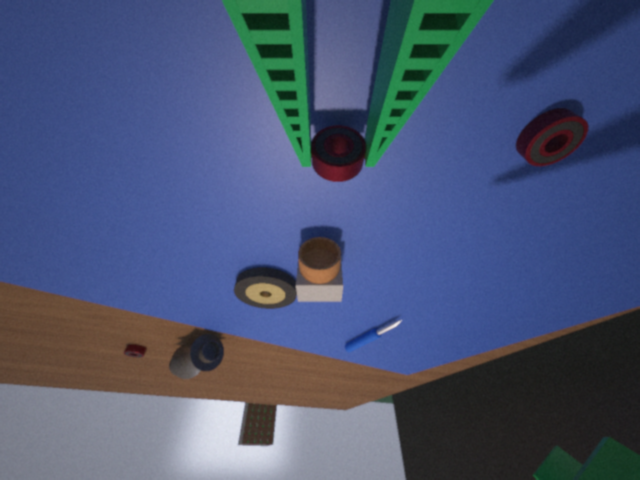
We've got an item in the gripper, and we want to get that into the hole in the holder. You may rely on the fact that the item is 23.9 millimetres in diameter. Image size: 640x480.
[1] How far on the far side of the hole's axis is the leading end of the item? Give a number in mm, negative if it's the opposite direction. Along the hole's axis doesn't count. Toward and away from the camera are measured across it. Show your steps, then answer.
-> Leading end at (337, 160), hole at (319, 252)
Gap along the axis ≈ 65.9 mm
Pushed straight in, it lands at (332, 252)
Its miss has a component of 0.3 px away from the camera
Scale that way ≈ 1.18 px/mm
Offset = 0.3 / 1.18 = 0.3 mm
Answer: 0.3
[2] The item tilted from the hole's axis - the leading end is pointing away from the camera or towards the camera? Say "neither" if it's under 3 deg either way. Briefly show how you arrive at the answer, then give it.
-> If it were straight, the item would be seen about 60° from end-on
It's seen about 42° from end-on
Its tail end leans 60 - 42 = 18° towards the camera, so its leading end points away from the camera
Answer: Away
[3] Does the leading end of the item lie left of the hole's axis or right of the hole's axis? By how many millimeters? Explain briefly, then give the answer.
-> Leading end at (337, 160), hole at (319, 252)
Gap along the axis ≈ 65.9 mm
Pushed straight in, it lands at (332, 252)
Its miss has a component of 12.7 px right
Scale that way ≈ 1.53 px/mm
Offset = 12.7 / 1.53 = 8.3 mm
Answer: 8.3 mm right
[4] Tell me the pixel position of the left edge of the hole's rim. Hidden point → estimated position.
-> (301, 252)
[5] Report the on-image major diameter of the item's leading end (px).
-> 52
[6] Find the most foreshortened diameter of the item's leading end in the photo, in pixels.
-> 41
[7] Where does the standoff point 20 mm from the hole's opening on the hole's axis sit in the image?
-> (319, 231)
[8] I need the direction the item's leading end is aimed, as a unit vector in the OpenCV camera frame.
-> [0.00, 0.40, 0.92]
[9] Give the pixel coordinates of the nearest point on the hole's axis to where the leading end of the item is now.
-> (319, 160)
